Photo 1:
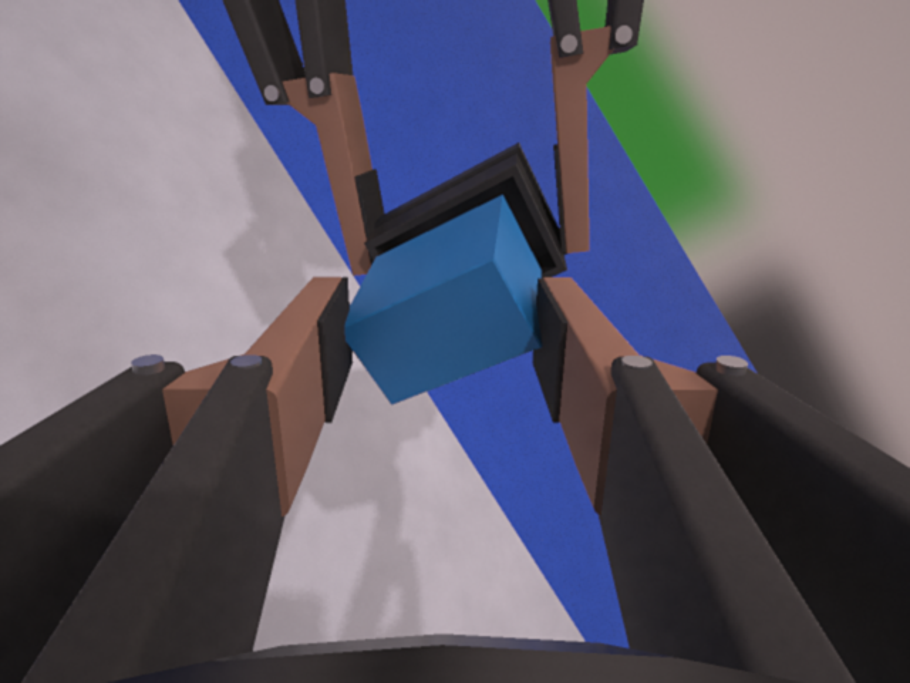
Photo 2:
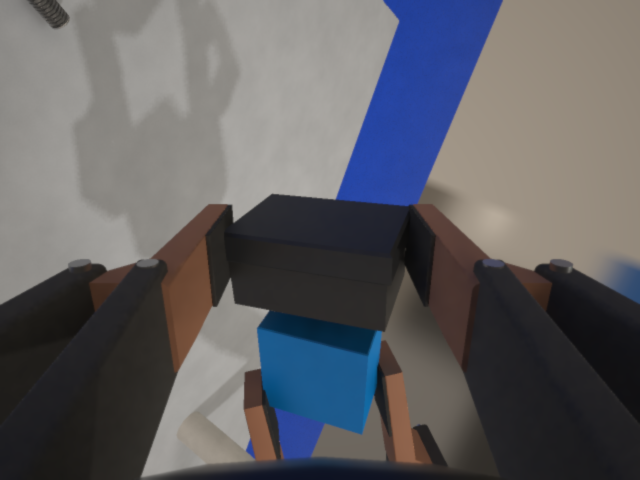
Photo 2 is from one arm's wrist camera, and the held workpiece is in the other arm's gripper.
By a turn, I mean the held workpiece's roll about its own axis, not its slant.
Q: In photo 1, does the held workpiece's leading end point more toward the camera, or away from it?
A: away

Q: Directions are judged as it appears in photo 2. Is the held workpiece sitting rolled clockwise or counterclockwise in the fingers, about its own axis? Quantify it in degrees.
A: clockwise, 29.6°

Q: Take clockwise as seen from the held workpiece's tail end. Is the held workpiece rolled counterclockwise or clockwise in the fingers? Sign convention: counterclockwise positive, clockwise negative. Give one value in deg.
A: 29.6

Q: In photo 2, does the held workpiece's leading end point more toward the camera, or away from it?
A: toward

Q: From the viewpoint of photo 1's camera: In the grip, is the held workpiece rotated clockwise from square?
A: no
